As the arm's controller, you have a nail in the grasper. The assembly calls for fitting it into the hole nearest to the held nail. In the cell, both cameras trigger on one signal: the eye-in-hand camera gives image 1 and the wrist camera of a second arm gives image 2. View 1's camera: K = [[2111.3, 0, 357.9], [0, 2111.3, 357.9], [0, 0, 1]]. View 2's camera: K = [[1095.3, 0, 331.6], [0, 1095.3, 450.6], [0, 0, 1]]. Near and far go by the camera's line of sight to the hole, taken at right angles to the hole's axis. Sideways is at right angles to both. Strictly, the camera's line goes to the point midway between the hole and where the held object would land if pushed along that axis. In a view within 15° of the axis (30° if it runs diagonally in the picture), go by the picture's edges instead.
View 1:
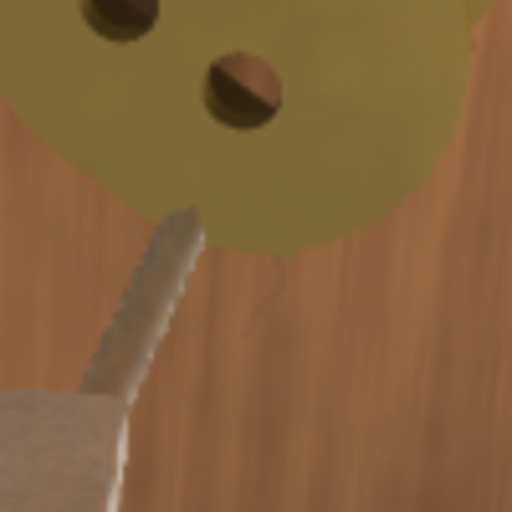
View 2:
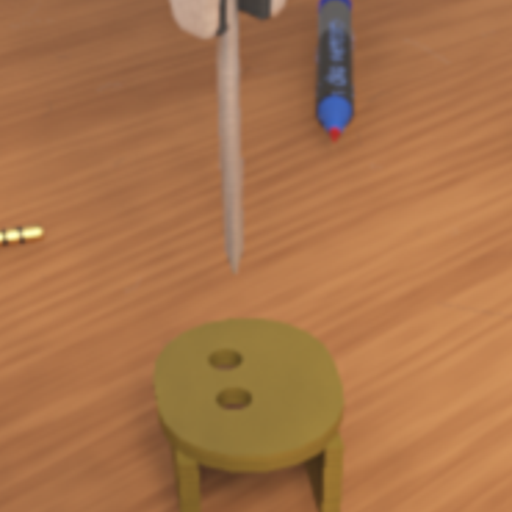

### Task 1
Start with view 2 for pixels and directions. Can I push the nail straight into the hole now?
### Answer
Yes. It's lined up and straight, so guide it straight in.

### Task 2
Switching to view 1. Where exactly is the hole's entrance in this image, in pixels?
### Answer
(241, 91)

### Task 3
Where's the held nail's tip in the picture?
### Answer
(192, 208)

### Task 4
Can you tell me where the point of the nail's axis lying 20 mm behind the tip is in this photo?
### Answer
(124, 353)

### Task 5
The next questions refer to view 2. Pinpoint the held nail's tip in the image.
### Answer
(234, 273)

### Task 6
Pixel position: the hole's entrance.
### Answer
(234, 398)

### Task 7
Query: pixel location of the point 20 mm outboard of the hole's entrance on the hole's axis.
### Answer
(230, 292)

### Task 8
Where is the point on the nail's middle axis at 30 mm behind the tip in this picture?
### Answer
(227, 69)

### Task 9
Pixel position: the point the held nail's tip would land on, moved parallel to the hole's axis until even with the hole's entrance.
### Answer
(238, 398)

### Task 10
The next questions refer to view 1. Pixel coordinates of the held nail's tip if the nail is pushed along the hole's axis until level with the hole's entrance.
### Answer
(248, 85)
